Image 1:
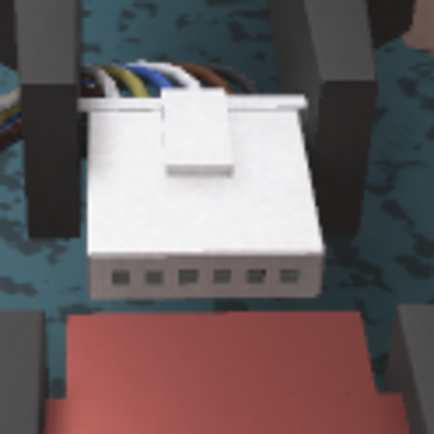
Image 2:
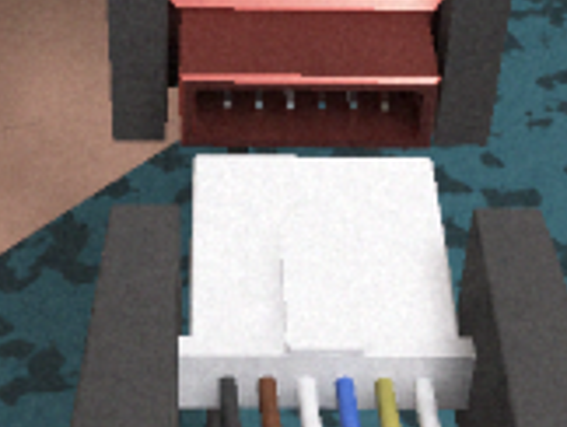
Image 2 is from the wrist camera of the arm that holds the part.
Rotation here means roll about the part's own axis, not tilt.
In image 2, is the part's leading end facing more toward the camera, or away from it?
Away

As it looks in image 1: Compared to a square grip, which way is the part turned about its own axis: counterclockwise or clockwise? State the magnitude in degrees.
0°

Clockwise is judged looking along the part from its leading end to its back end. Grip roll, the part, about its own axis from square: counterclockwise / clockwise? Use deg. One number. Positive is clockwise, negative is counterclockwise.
0
